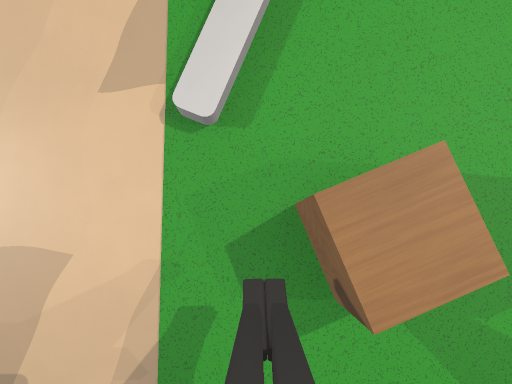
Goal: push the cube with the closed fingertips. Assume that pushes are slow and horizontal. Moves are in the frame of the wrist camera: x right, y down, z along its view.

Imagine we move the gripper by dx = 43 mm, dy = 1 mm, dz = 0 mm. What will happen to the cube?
It slides, and turns counterclockwise by about 20° (seen from above).

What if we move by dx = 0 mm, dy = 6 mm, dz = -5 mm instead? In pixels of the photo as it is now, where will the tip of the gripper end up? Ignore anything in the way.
[264, 304]
